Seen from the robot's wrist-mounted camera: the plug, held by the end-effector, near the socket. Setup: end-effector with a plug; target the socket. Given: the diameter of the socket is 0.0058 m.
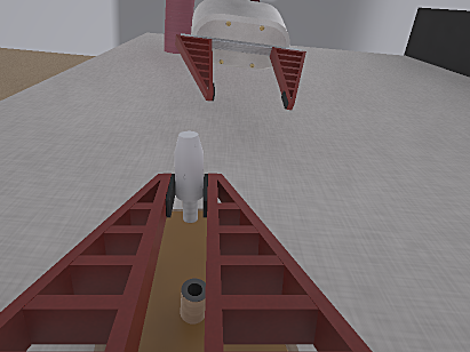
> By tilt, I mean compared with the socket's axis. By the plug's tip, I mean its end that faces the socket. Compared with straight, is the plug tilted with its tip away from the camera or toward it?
It's tilted with its tip toward the camera.
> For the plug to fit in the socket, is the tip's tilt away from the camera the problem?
No
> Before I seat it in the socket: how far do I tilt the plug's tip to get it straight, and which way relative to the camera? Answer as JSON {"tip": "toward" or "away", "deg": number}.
{"tip": "away", "deg": 3}
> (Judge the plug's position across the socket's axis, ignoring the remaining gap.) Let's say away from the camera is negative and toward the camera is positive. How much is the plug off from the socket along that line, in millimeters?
-6.9 mm
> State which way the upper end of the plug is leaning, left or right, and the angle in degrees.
Left, 5 degrees
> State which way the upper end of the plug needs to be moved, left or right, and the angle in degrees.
Right, 5 degrees
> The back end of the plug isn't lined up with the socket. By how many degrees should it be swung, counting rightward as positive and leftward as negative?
+5°
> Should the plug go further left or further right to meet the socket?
right
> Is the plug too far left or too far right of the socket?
left
